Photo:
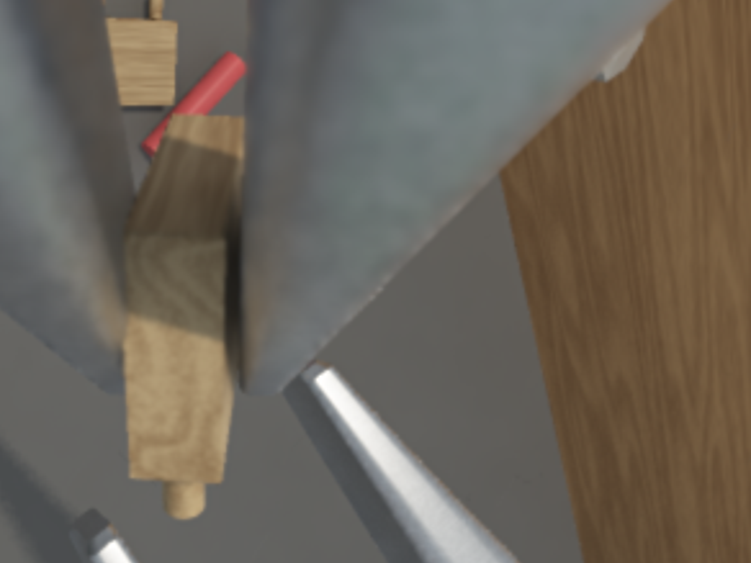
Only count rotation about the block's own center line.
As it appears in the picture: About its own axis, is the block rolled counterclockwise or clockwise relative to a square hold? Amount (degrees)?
4° clockwise
